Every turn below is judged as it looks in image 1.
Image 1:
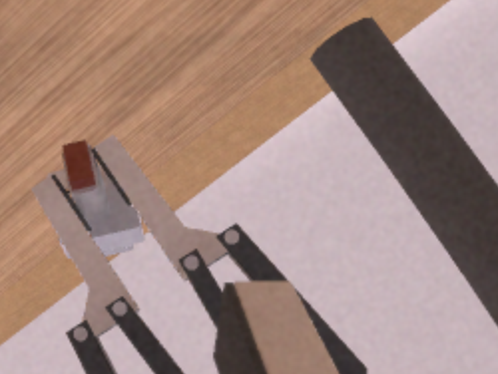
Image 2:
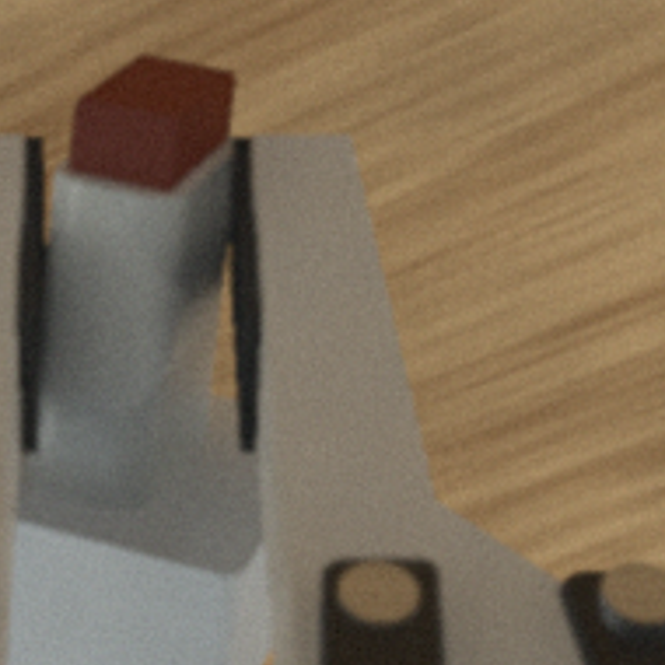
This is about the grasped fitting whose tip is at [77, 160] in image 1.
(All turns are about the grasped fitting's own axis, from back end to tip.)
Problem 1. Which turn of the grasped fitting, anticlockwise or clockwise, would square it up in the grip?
anticlockwise
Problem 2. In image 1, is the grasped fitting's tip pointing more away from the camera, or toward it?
toward
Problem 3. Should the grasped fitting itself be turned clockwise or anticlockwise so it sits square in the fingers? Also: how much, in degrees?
anticlockwise, 19.3°
